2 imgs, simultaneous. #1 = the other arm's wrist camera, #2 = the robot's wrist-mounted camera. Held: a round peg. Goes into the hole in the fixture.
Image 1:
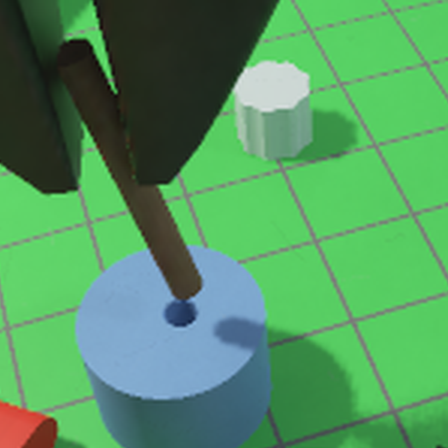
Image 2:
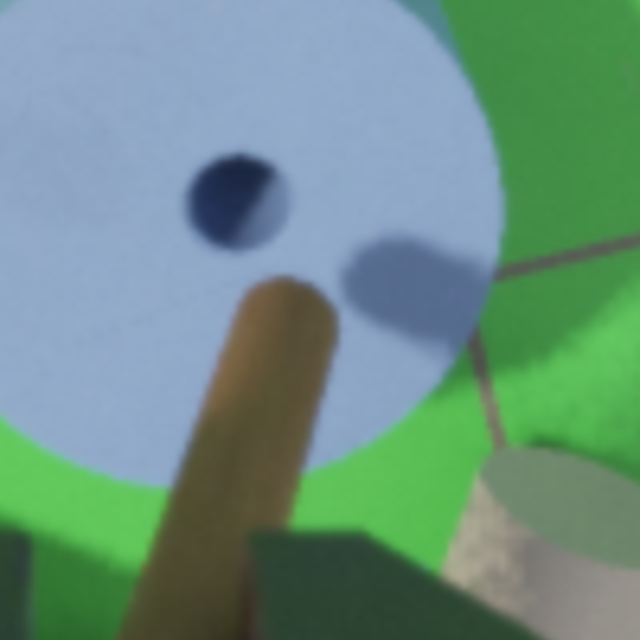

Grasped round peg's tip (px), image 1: (186, 285)
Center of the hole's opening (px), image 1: (181, 312)
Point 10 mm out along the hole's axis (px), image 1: (175, 280)
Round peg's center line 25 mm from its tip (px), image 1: (143, 197)
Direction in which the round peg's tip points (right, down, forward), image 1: [0.25, 0.57, 0.78]
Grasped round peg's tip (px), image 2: (287, 325)
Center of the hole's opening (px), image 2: (239, 205)
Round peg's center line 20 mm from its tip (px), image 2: (235, 491)
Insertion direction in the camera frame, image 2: [0.00, -0.28, 0.96]
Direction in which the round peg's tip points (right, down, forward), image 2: [0.19, -0.28, 0.94]
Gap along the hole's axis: 12 mm
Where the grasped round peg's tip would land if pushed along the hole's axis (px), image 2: (275, 247)
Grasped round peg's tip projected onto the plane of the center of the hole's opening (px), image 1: (193, 323)

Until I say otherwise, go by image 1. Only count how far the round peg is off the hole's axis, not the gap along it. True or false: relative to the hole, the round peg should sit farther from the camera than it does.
True

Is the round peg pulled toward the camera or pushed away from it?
pulled

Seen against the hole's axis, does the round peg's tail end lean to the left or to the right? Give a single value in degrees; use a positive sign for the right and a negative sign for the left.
-11

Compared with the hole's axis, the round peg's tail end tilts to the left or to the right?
Left

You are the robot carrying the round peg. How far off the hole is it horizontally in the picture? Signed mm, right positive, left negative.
+2 mm

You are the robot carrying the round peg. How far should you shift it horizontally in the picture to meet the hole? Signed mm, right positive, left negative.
-2 mm

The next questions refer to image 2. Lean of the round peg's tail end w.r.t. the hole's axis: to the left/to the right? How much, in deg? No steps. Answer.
Left, 11°

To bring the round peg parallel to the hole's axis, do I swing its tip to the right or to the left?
Left
